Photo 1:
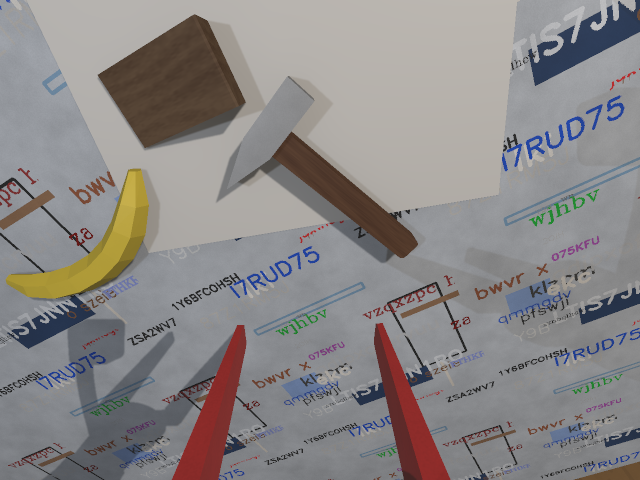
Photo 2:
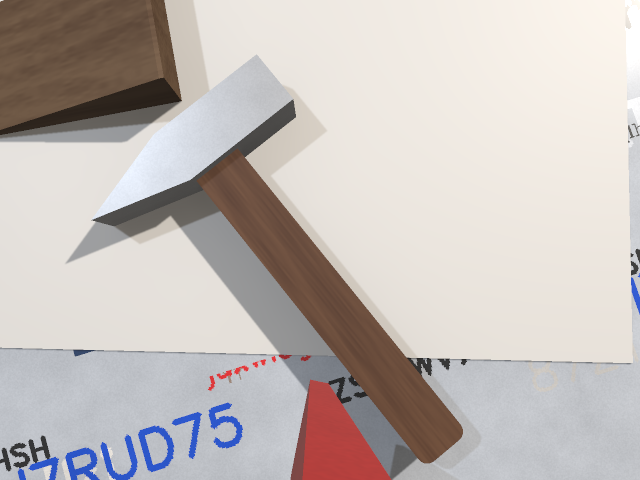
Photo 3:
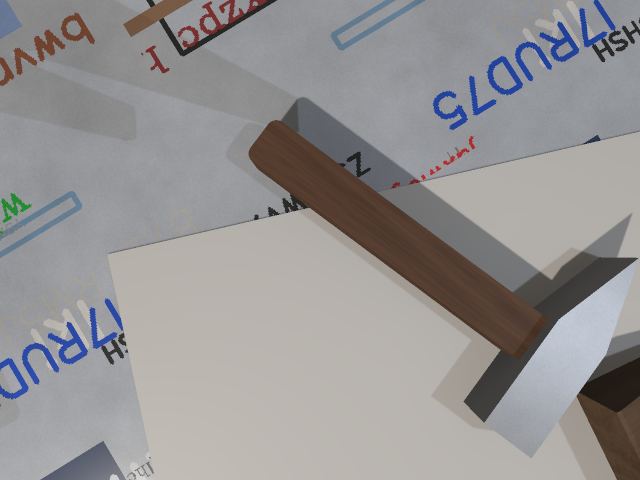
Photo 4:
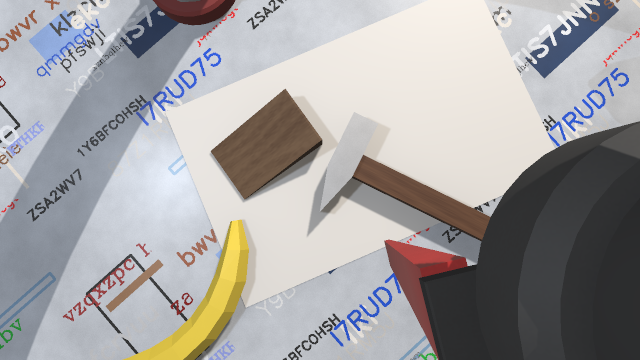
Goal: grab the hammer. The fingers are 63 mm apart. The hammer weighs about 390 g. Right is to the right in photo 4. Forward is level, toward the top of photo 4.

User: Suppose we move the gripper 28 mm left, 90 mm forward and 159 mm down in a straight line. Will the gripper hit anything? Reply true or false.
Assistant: true
